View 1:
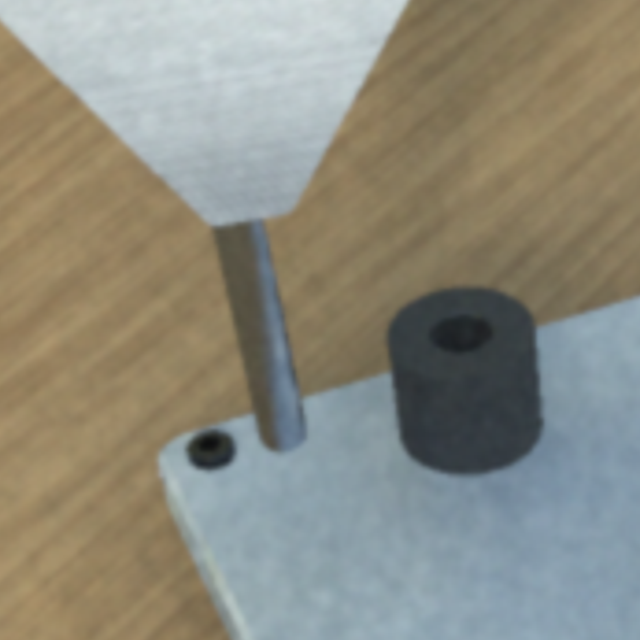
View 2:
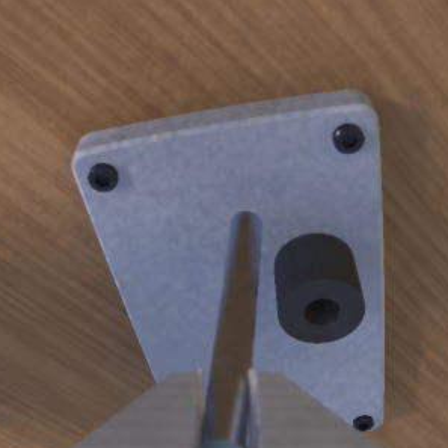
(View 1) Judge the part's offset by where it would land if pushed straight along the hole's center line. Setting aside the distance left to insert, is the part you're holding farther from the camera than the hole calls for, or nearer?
Nearer
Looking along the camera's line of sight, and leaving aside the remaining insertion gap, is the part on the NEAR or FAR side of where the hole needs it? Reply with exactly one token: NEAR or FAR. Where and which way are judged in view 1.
NEAR
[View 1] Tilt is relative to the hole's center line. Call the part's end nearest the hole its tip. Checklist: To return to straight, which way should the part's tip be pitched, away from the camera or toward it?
The tip should be pitched 5° toward the camera.
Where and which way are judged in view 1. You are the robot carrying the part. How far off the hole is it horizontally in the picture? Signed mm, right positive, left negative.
-19 mm
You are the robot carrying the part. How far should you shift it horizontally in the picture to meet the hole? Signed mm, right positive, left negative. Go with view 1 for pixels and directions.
+19 mm
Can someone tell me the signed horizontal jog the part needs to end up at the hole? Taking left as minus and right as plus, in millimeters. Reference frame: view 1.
+19 mm
